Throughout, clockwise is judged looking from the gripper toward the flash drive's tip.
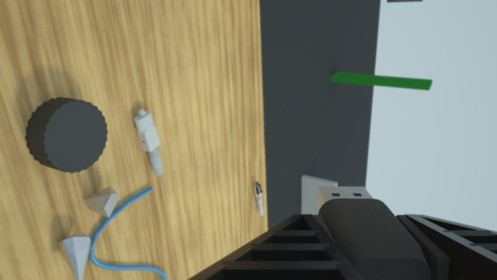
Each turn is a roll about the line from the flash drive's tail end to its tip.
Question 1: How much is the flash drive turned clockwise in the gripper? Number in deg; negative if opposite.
0

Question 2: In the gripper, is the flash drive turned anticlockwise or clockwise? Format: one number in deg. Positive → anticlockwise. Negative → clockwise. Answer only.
0
